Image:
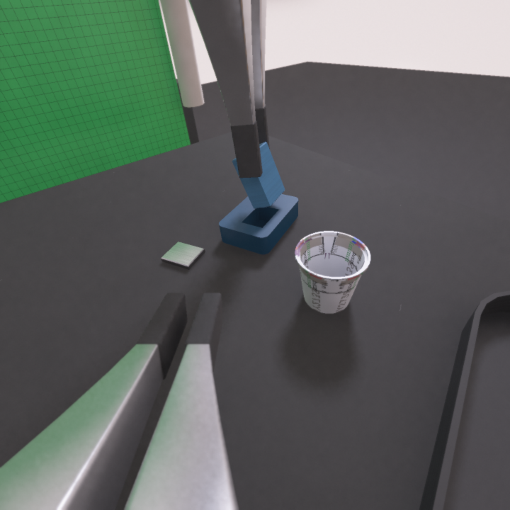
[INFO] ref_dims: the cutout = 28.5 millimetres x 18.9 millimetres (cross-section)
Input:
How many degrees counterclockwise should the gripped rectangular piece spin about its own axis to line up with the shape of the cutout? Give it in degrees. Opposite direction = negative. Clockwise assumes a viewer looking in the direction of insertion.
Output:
0
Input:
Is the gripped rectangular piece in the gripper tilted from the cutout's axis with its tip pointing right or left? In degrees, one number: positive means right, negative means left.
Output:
19
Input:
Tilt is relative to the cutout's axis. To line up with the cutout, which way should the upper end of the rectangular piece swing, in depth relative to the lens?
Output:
Toward the lens
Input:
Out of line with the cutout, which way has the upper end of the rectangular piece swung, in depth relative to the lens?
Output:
Away from the lens
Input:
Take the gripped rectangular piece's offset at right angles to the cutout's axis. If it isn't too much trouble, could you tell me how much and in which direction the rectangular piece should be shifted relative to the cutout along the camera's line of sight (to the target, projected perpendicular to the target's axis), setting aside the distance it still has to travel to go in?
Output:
11 mm toward the camera
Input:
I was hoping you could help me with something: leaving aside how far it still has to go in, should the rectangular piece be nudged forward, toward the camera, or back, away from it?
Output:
forward
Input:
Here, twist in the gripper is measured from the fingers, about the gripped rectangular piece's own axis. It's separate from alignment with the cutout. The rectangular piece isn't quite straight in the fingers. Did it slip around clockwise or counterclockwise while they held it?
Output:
It slipped around clockwise, 19 degrees.
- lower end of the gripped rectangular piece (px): (269, 199)
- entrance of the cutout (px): (260, 215)
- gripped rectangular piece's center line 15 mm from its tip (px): (262, 182)
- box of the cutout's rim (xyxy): [241, 204, 279, 228]
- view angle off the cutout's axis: 57°
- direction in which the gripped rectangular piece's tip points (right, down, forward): [0.40, 0.79, 0.47]
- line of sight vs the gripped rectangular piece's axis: 71°
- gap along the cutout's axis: 7 mm
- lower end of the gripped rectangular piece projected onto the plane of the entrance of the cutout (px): (270, 207)
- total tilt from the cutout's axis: 21°
